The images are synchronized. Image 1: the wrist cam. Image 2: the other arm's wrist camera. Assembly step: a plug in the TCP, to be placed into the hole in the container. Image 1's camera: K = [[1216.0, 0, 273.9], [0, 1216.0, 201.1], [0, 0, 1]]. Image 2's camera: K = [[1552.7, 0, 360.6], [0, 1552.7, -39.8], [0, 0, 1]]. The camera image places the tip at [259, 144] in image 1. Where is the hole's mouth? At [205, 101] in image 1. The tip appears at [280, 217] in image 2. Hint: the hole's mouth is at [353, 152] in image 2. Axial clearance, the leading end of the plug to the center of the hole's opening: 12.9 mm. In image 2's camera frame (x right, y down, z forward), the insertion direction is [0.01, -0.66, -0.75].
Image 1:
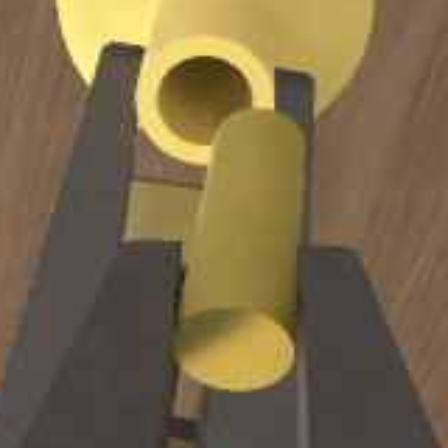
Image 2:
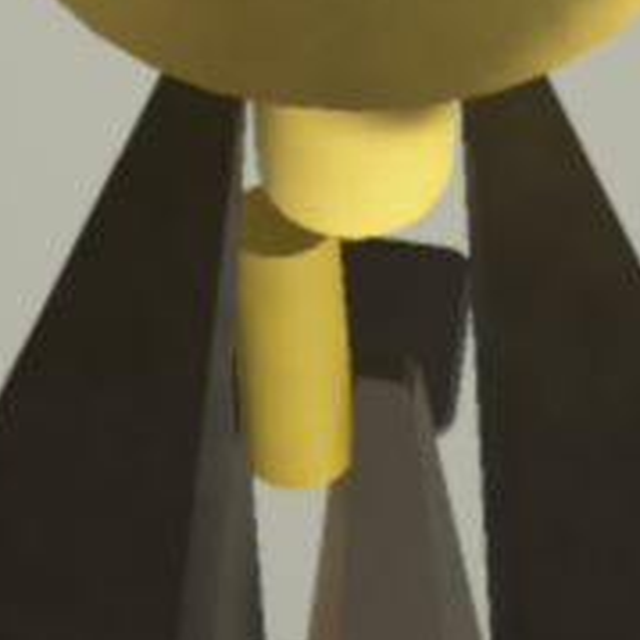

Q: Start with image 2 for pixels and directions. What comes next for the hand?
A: Swing the plug's rear end 15.1° further from the camera, pivoting on its tip. Shift the plug 7.5 mm to the right and 0.9 mm nearer to the camera. Then guide it straight in.
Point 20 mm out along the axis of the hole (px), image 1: [198, 162]
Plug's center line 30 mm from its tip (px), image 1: [237, 312]
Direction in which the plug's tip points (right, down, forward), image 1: [0.07, -0.66, 0.75]
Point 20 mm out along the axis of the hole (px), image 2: [353, 258]
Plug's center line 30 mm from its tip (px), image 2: [296, 411]
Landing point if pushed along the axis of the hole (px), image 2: [276, 147]
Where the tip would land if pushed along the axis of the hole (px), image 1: [260, 106]
